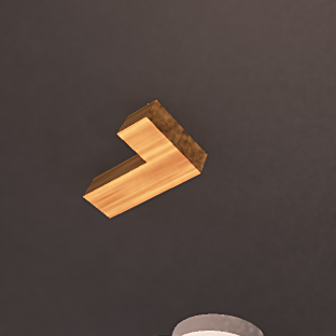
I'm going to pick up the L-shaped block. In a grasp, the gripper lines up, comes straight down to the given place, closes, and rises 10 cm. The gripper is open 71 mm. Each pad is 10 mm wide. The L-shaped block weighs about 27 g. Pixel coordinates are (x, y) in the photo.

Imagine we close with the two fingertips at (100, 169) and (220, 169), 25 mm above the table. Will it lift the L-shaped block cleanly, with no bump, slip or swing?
No
